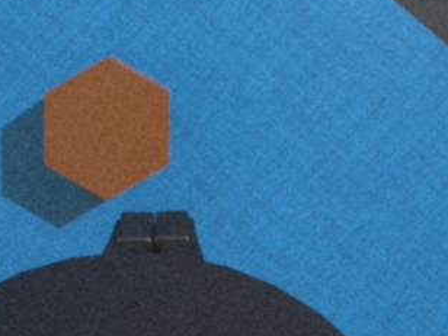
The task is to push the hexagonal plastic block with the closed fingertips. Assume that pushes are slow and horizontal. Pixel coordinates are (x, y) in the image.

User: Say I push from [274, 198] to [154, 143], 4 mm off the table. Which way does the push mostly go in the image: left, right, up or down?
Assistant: left

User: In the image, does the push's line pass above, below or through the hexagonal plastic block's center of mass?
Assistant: Through it

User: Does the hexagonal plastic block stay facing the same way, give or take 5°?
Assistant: Yes
